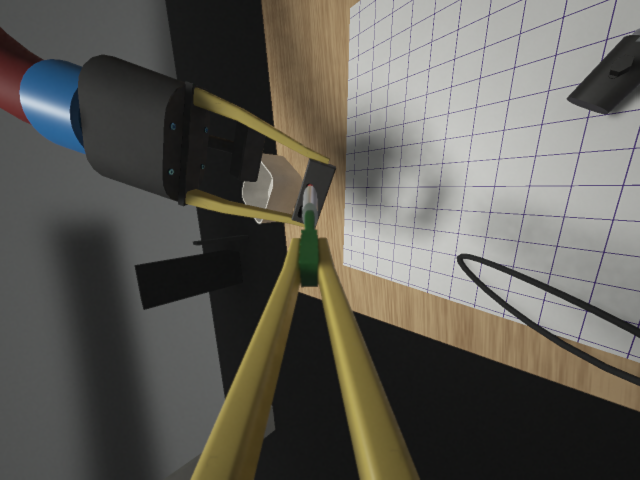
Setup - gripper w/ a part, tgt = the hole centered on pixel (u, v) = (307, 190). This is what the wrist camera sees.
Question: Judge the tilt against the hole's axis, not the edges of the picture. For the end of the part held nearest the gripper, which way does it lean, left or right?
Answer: right
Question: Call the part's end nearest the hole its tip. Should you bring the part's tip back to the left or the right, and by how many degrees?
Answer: The right, 3°
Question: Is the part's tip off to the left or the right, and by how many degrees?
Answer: The left, 3°
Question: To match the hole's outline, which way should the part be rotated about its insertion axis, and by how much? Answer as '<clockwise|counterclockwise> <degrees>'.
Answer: clockwise 18
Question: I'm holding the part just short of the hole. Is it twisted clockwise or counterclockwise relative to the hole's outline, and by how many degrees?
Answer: Counterclockwise, 18 degrees.
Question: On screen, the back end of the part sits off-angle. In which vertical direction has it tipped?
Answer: Down
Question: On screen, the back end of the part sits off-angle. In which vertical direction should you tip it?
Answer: Up
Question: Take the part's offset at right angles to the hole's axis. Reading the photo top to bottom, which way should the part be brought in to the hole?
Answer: Toward the bottom
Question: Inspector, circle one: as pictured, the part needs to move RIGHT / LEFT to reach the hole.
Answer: Left
